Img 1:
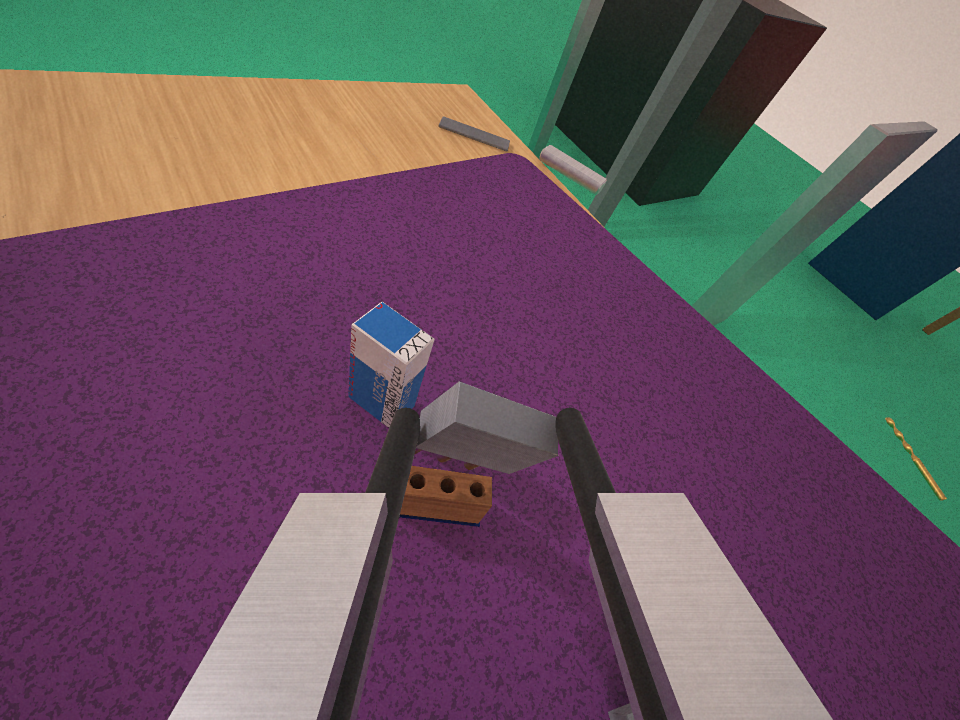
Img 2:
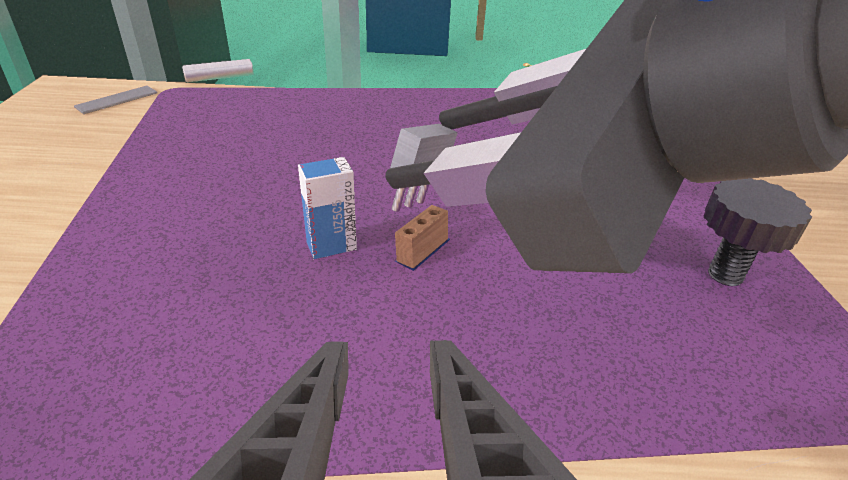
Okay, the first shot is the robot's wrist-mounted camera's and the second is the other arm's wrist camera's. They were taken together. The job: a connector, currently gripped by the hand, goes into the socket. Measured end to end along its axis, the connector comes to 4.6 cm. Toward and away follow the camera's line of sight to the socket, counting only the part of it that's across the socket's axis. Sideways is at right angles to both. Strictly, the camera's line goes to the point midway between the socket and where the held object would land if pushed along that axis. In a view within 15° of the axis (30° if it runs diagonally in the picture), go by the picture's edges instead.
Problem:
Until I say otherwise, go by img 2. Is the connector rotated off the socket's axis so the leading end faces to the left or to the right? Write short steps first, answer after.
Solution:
Leading end at [408, 205]
30 mm back along its center line: [422, 157]
If it were straight, that would be at [406, 158]
The difference has a component of 16.5 px to the right
At about 1.84 px/mm, that's 16.5 / 1.84 = 9.0 mm
Its tail end leans asin(9.0 / 30) = 17° that way, so its leading end points to the left
So: left
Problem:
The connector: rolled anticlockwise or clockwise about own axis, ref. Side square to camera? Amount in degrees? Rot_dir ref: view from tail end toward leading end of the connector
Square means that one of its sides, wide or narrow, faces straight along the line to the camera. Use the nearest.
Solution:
clockwise, 30 degrees
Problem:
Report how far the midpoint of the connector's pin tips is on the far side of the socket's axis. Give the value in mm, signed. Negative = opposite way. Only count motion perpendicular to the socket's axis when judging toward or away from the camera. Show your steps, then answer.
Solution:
Img 2: leading end at [408, 205], socket at [422, 220]
Img 1: leading end at [441, 456], socket at [448, 484]
Let g be the gap along the axis, d the offset away from img 2's camera, and s the offset to the right in img 2
s ≈ -7.9 mm
In img 2 it looks 9.0 mm out along the axis: 0.83 g + 0.55 d + 0.01 s = 9.0
In img 1 it looks -7.2 mm across the axis (right is positive): 0.5 d + 0.87 s = -7.2
Solving: g = 11.4 mm, d = -0.7 mm
So: -0.7
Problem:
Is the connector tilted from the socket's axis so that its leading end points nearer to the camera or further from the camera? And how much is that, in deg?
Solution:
nearer, 7 degrees
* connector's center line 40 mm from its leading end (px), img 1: [500, 425]
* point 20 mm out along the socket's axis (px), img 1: [460, 462]
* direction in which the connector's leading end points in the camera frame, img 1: [-0.52, 0.41, 0.75]
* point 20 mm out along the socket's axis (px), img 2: [421, 191]
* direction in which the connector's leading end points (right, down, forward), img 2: [-0.28, 0.85, 0.44]
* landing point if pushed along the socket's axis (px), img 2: [408, 221]
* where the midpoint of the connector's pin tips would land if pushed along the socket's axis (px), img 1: [436, 469]
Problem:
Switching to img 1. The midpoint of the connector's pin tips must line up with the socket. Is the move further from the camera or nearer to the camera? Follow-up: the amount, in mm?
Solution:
nearer, 3.6 mm
